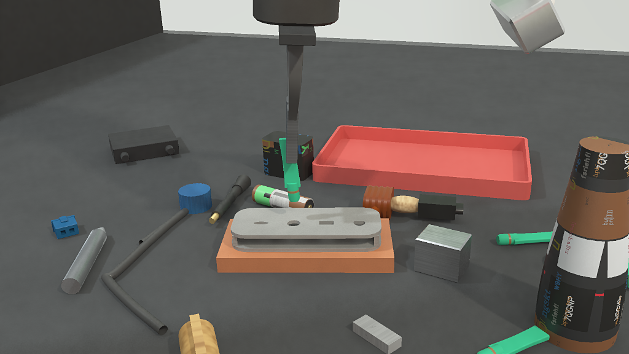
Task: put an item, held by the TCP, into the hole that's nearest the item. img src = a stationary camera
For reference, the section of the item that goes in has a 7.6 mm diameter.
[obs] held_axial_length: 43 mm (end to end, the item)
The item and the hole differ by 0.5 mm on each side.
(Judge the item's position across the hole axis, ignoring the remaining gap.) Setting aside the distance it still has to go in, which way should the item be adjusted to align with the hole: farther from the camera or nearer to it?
Nearer

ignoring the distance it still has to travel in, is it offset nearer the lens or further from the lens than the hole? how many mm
further from the lens, 6.1 mm

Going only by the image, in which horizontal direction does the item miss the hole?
Rightward

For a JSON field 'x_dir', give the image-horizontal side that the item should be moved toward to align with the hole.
left

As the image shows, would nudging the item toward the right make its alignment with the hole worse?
Yes

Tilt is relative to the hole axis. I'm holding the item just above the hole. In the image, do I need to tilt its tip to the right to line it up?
No

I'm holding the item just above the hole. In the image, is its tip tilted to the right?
Yes

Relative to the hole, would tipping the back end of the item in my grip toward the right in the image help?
Yes
